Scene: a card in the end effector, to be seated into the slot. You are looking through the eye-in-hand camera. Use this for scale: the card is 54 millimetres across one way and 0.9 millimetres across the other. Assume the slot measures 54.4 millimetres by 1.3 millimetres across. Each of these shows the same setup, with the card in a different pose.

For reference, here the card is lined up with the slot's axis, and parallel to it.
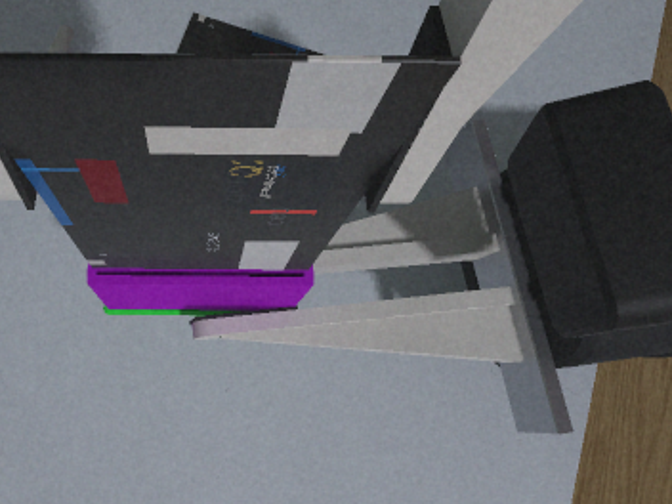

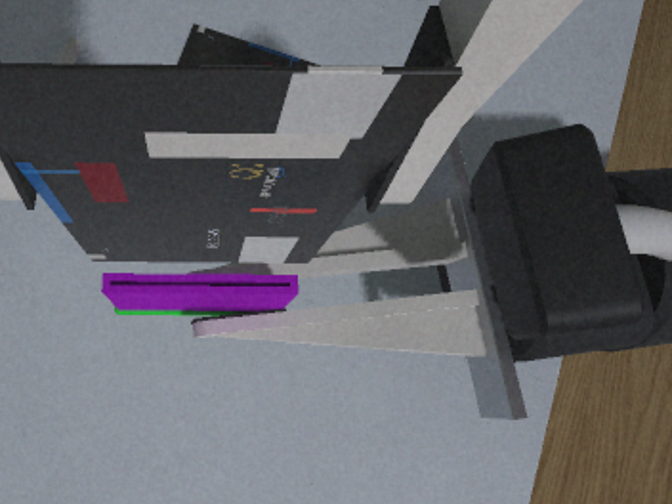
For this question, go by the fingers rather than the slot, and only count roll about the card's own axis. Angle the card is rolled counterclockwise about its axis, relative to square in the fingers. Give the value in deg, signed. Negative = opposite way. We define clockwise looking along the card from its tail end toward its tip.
0.0

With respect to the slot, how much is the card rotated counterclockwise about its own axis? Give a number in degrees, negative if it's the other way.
0.0

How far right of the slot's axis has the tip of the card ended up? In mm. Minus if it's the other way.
0
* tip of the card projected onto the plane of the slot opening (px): [200, 283]

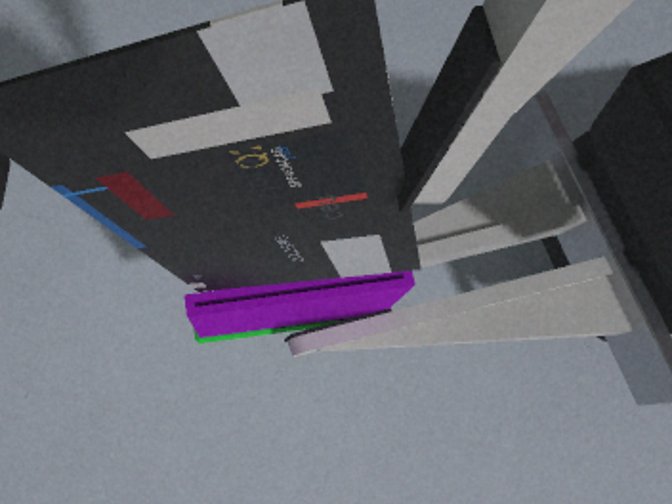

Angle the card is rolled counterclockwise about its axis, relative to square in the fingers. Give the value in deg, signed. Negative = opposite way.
-1.0

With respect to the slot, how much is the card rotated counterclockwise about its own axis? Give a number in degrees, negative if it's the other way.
-7.3

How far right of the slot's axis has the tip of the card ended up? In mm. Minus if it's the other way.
0
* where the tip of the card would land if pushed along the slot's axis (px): [298, 290]

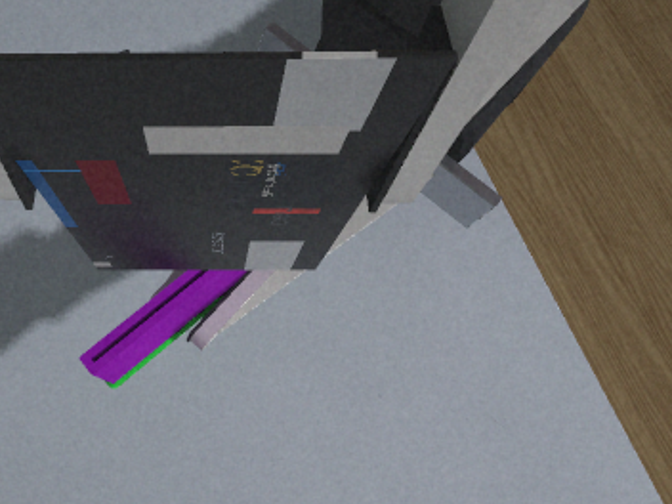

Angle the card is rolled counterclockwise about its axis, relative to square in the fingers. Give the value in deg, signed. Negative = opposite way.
0.0

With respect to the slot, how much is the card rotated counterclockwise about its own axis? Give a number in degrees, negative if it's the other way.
-40.2

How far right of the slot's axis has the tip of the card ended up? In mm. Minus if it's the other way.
8
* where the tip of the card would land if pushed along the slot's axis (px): [206, 278]

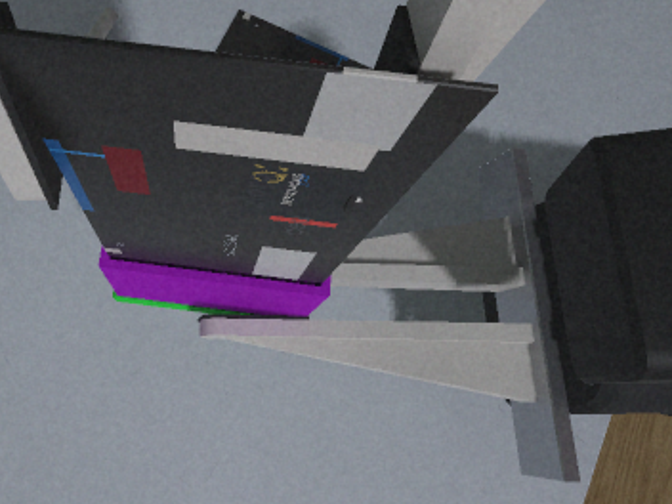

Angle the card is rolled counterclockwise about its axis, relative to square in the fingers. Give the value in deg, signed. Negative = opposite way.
-7.1

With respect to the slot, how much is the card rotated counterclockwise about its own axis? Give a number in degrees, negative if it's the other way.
0.0

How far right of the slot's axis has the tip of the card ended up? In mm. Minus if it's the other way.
0
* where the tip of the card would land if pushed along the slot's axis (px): [214, 270]

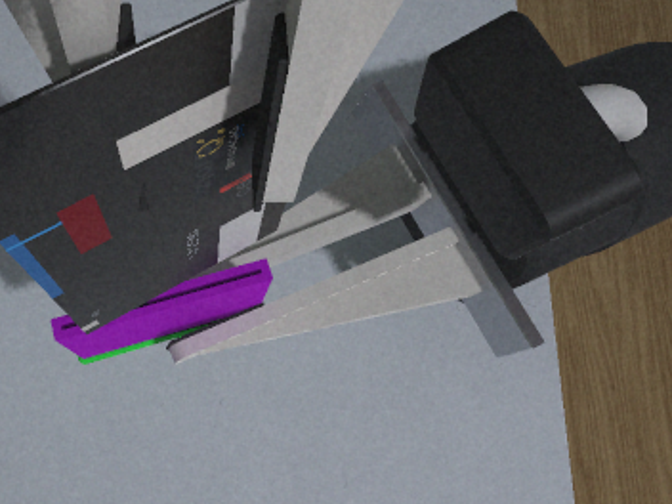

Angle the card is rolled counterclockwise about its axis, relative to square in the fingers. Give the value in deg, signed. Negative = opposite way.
30.3

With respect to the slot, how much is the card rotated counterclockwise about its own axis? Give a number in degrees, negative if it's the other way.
13.5

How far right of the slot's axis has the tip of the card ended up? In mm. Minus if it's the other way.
6
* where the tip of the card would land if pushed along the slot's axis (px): [185, 288]

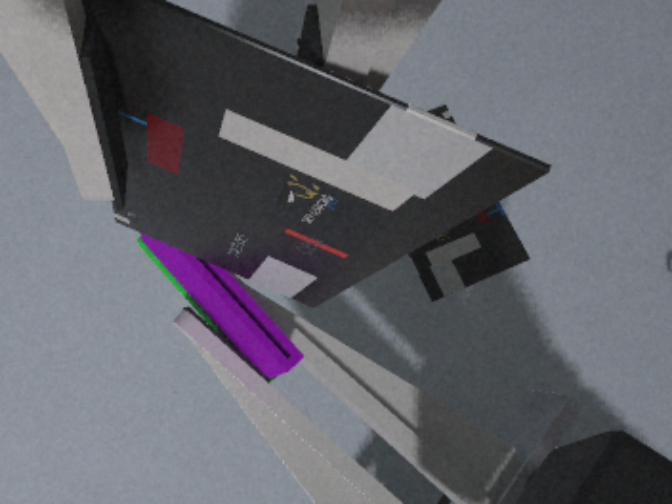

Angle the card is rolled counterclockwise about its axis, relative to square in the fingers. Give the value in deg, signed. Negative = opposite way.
-22.5

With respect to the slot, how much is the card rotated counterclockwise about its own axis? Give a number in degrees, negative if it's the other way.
25.7

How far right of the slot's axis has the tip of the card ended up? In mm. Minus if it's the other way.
-1
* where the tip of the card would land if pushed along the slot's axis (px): [213, 266]

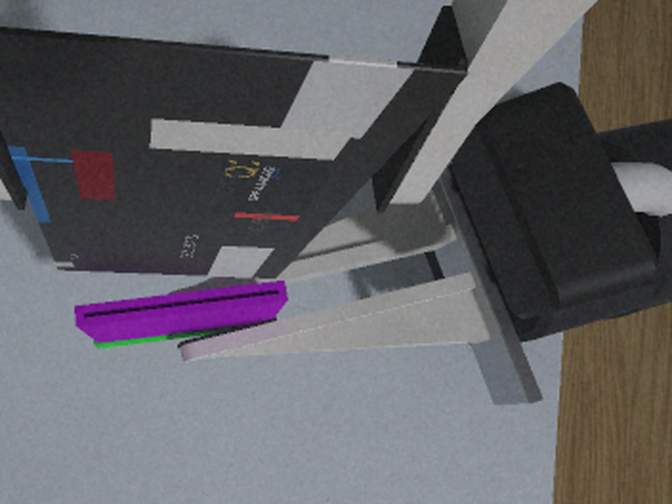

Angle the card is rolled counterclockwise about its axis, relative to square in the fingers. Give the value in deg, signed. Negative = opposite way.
0.1

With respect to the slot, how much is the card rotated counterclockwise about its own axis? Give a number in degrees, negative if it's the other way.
-7.6

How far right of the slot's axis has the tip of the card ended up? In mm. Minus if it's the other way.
-3
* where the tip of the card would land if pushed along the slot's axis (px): [172, 289]
